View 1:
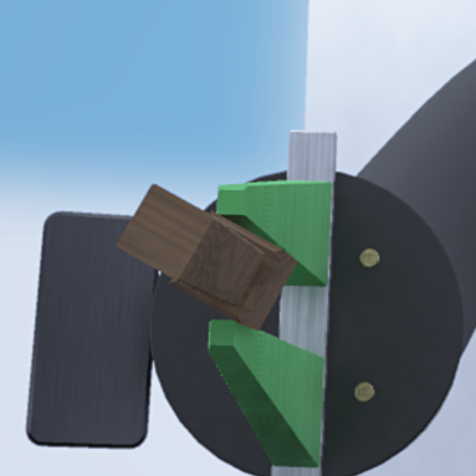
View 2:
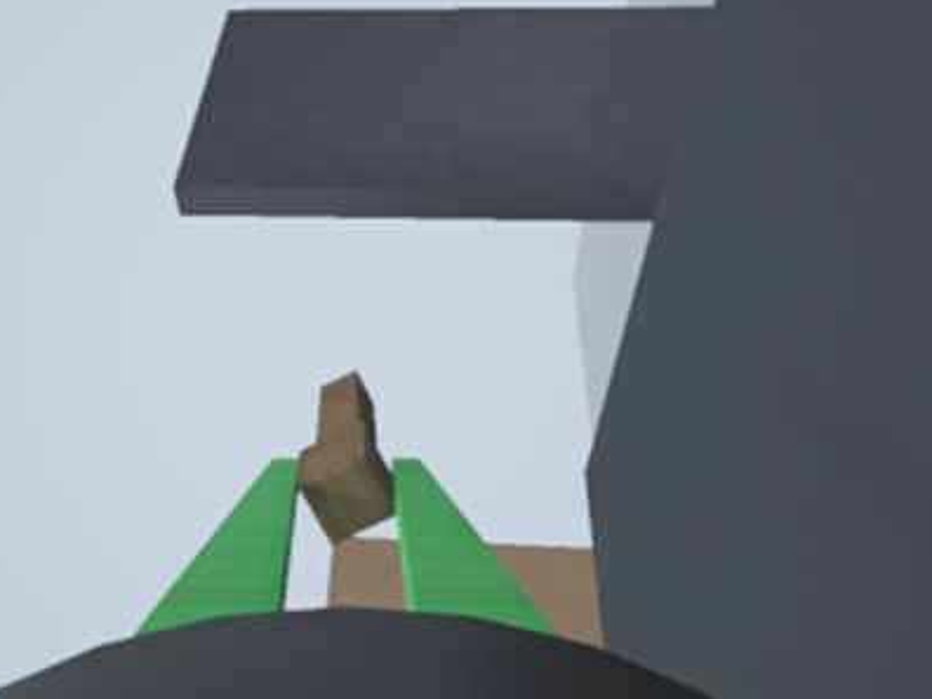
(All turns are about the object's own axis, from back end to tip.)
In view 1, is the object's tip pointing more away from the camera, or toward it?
Toward

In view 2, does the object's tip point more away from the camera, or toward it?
Away

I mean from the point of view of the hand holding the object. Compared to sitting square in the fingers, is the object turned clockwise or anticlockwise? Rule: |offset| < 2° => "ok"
Anticlockwise

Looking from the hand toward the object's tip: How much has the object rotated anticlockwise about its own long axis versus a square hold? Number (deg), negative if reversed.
27

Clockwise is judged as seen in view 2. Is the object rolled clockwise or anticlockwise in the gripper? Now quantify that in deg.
27° anticlockwise

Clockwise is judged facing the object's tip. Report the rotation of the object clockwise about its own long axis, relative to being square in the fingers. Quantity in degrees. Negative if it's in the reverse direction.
27
